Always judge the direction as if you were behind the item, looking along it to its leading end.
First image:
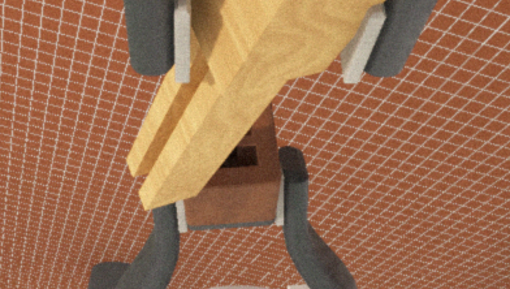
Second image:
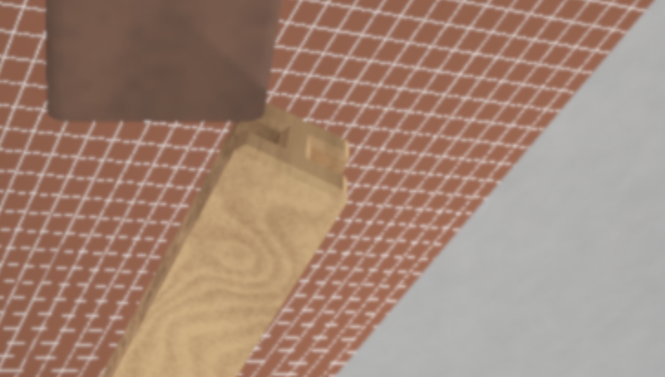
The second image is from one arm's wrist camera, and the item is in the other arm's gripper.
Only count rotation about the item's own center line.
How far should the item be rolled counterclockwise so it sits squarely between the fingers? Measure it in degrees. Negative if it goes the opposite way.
-22
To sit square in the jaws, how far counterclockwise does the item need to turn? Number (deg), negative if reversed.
-22
